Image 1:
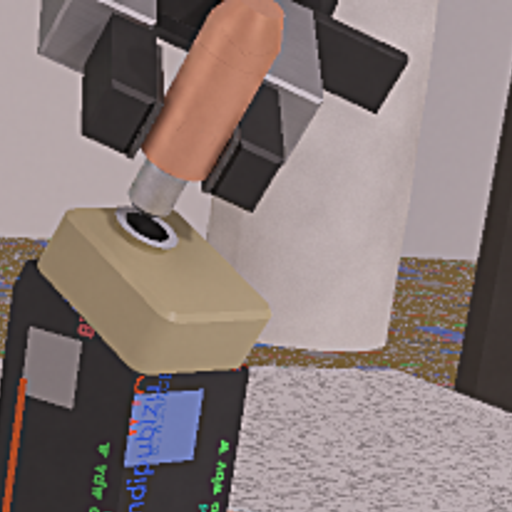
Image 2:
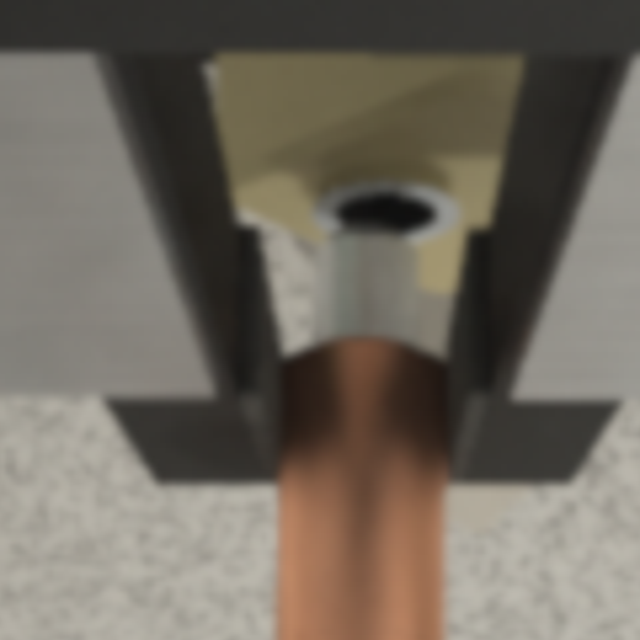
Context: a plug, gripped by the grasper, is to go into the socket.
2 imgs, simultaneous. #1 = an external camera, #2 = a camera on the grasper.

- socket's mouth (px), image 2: [386, 214]
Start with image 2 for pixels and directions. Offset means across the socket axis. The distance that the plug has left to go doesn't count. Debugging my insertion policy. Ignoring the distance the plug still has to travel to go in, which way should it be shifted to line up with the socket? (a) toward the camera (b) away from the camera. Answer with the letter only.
b
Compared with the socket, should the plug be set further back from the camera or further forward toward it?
Further back
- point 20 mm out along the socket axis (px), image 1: [187, 156]
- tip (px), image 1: [146, 207]
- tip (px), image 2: [367, 238]
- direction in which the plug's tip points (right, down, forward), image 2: [0.02, -1.00, 0.09]
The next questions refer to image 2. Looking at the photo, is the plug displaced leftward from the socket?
Yes
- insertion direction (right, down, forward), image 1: [-0.41, 0.70, 0.59]
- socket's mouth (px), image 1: [146, 227]
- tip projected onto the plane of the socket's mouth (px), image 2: [367, 206]
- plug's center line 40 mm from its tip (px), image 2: [360, 612]
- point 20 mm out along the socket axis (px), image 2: [385, 395]
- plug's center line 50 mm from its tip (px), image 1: [248, 25]
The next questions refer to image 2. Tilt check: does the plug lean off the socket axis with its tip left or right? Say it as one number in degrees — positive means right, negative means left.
0.8
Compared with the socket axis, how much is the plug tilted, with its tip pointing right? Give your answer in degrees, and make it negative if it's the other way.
0.8
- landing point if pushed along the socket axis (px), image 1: [139, 219]
